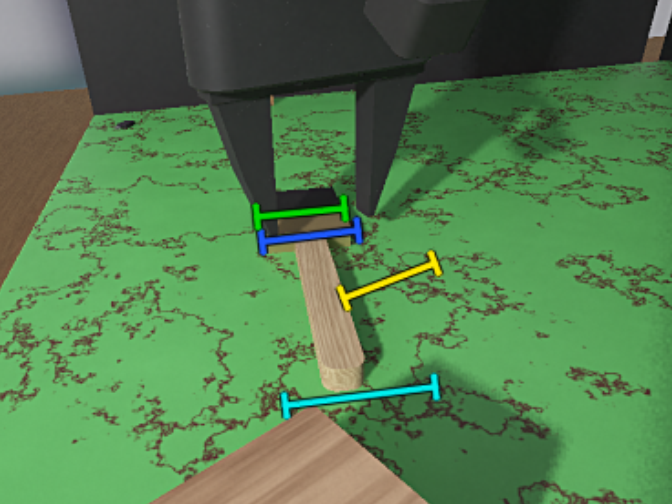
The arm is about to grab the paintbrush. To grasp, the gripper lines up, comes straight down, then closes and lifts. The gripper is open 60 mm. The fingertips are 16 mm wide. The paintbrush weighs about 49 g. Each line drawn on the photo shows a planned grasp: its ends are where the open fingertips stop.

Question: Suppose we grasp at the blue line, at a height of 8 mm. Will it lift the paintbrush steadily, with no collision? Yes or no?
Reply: Yes
